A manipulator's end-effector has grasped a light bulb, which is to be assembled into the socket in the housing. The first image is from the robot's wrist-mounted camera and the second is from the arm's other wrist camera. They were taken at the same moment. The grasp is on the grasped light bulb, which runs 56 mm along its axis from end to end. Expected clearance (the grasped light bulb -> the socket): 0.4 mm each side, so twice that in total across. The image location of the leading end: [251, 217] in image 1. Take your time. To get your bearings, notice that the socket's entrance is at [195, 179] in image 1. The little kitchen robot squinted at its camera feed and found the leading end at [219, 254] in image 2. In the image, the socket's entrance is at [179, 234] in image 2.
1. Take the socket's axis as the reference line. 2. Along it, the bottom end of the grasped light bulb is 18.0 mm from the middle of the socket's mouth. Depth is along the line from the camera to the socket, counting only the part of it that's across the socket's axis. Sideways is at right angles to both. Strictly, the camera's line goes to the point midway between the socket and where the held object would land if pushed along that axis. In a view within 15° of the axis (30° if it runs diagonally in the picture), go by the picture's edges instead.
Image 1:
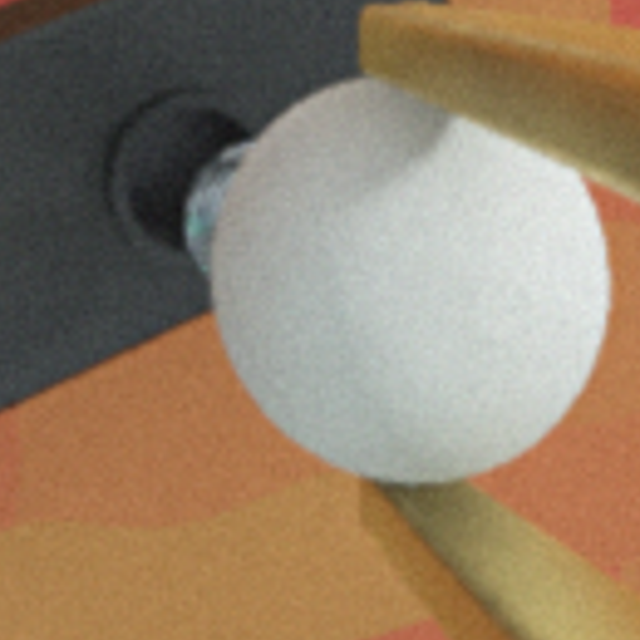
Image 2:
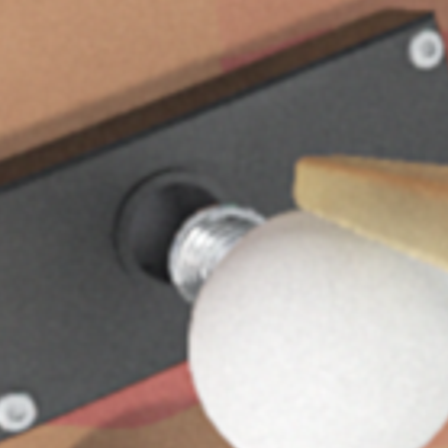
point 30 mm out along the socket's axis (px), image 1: [293, 243]
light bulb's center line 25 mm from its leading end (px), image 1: [345, 250]
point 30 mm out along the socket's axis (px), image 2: [250, 271]
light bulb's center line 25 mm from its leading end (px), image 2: [287, 309]
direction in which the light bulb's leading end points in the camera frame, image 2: [-0.33, -0.11, 0.94]
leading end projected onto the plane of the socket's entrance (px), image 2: [179, 233]
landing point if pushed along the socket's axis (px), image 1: [196, 180]
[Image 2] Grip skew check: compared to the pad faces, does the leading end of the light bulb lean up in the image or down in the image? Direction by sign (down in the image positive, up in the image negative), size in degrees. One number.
-7
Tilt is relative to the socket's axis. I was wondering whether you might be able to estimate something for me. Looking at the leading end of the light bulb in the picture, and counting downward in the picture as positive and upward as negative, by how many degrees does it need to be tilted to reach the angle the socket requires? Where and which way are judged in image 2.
+6°
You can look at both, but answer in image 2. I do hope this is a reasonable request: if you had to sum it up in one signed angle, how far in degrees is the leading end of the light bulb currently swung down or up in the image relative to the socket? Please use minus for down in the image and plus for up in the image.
+6°
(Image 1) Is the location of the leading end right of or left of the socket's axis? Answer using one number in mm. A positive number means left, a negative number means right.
-0.1
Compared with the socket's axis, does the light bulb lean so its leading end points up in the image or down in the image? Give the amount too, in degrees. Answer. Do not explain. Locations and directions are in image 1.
7° down
